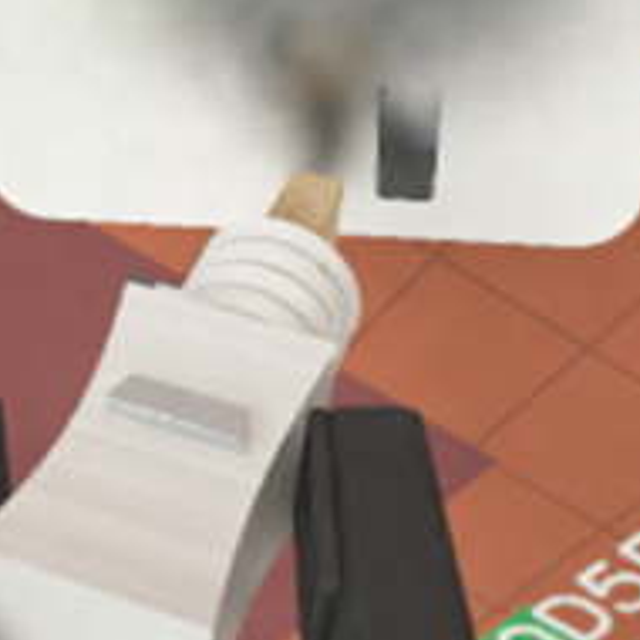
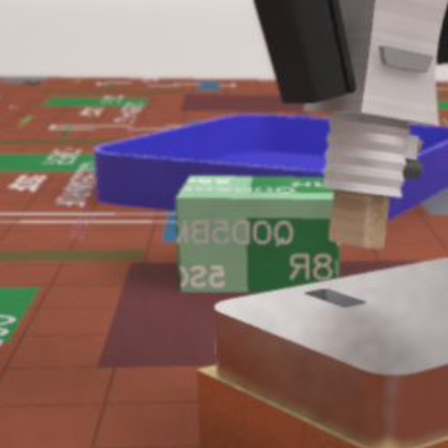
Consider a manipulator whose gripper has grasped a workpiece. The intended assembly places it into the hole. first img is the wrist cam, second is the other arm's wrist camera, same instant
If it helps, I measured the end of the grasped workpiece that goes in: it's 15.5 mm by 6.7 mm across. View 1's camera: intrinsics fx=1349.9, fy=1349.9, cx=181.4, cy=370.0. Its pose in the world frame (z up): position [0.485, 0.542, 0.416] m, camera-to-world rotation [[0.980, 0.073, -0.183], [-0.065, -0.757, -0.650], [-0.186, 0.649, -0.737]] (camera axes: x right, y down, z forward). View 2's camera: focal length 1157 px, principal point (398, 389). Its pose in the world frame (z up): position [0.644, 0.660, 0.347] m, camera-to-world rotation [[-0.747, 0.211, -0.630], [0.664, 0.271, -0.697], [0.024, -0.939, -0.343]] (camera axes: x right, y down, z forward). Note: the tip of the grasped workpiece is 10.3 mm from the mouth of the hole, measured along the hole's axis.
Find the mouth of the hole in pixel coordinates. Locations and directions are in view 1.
(407, 144)

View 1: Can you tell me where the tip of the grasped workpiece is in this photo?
(312, 224)

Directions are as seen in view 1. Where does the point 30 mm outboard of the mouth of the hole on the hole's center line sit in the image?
(389, 297)

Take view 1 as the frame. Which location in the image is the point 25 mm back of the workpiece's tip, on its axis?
(240, 366)

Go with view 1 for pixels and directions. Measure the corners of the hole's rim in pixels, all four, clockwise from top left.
(379, 83), (443, 85), (435, 202), (375, 199)

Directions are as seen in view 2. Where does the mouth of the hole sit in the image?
(335, 297)

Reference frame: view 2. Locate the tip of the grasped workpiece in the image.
(355, 244)

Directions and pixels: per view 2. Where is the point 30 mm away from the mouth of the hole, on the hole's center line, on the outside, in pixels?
(335, 169)

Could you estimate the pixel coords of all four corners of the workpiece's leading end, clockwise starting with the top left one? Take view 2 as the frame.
(328, 240), (350, 242), (383, 249), (361, 247)

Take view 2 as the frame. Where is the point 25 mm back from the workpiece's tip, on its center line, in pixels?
(367, 138)

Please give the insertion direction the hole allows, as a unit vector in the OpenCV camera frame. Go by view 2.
[-0.02, 0.94, 0.34]

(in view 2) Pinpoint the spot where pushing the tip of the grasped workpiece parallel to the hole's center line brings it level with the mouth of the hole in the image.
(355, 286)

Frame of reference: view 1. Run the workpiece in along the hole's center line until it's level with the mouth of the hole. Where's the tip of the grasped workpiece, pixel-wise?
(321, 177)

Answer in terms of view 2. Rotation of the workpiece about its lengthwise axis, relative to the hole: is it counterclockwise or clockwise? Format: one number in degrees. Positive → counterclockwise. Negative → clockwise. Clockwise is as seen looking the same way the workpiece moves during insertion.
-7

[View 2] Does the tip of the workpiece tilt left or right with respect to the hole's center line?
Left

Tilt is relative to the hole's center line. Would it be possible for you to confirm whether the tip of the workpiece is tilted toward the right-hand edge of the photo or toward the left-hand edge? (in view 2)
It is tilted toward the left-hand edge.

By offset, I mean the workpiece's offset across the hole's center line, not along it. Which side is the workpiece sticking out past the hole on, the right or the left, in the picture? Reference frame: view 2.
right

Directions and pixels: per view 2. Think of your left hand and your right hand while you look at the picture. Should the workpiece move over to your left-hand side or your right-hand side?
It should move over to the left-hand side.

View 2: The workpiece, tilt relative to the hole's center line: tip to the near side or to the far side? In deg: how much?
Near side, 10°

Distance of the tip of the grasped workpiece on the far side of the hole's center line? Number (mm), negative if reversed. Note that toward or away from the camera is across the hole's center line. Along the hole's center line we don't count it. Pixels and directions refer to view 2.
+11

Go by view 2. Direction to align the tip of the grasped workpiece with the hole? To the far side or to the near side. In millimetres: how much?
Near side, 11 mm
